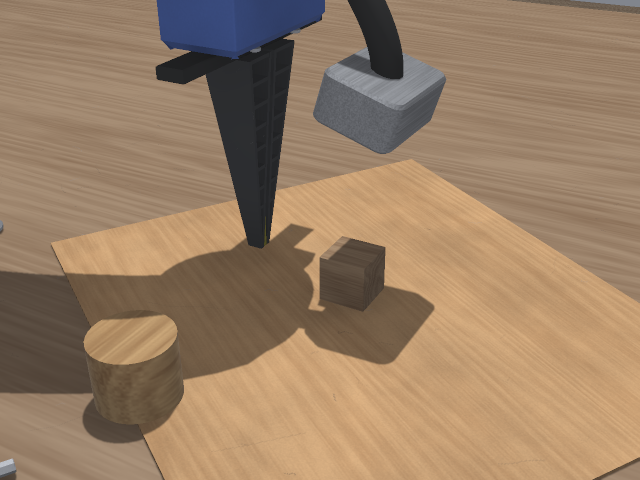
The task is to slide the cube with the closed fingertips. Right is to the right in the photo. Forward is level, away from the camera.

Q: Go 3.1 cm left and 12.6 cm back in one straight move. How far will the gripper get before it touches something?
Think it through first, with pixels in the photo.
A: Path of the gripper's tip: (258, 243) to (156, 406)
Height above the table: 0.6 cm to 0.6 cm
After 9.7 cm, a finger hits the cylinder at (161, 314).
Answer: About 9.7 cm
